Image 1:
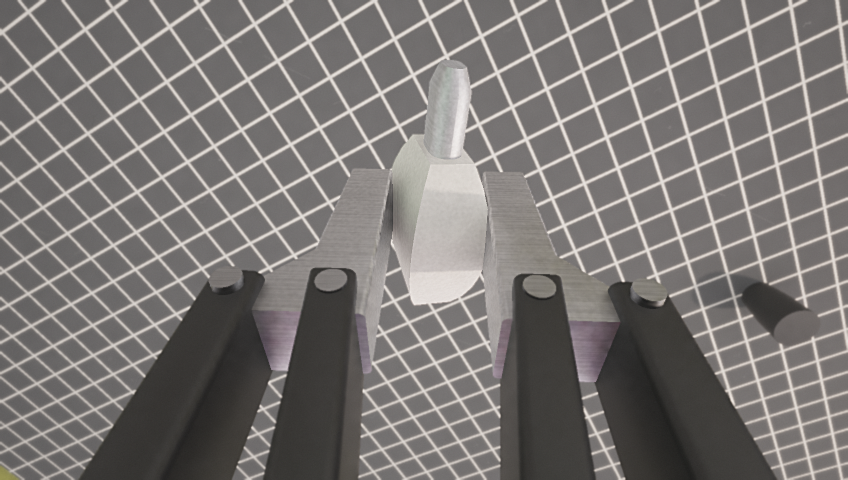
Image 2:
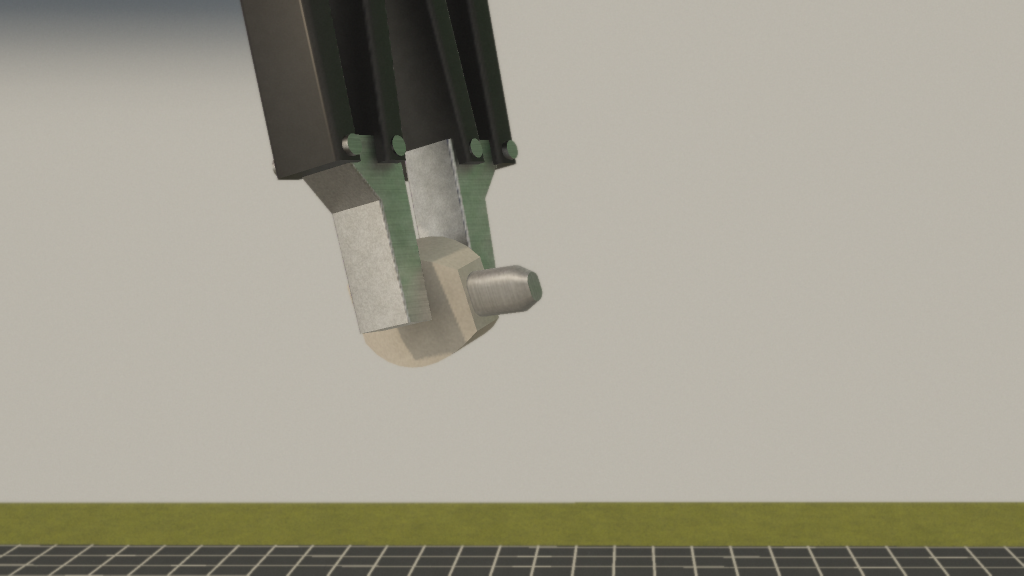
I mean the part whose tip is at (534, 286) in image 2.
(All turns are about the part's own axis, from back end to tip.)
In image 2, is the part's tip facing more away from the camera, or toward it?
toward
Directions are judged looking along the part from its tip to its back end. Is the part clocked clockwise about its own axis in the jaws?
no
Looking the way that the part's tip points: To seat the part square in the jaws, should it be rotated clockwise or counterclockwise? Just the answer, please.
counterclockwise
